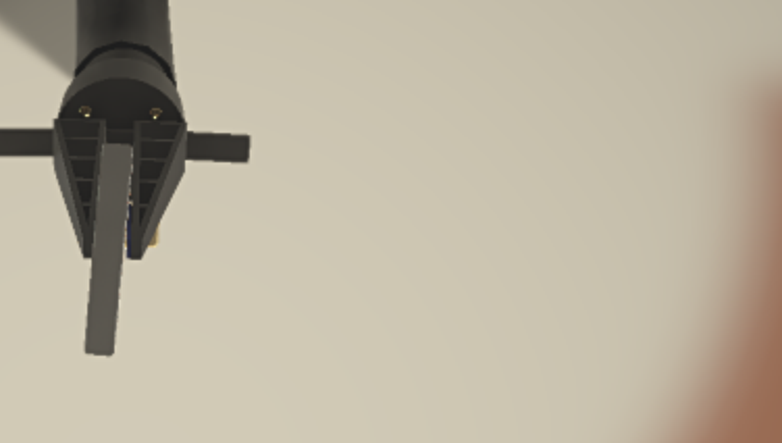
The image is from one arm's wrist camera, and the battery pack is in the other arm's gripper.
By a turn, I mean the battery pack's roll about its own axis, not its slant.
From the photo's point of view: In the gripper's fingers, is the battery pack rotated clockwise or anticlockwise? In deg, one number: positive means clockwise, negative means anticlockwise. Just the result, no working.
4
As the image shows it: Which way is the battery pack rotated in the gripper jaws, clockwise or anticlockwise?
Clockwise
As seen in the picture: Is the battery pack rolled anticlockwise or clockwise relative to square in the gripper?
Clockwise
